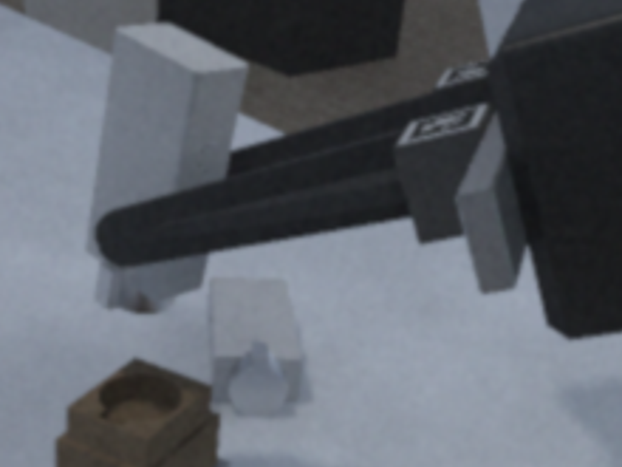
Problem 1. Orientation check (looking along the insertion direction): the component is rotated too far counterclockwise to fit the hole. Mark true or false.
False
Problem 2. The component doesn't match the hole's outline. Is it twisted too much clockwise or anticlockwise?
clockwise
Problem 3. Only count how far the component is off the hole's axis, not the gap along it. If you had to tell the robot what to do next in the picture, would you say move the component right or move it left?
I'd say move it right.
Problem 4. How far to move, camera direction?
17.6 mm toward the camera.
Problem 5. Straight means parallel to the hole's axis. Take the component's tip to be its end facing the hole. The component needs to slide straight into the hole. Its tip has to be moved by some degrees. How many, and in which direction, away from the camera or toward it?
2 degrees, toward the camera.
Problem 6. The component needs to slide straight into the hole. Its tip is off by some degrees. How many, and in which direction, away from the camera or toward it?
2 degrees, away from the camera.
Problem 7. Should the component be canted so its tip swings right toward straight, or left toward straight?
Right
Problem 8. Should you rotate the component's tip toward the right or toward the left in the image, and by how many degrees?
Toward the right, 7°
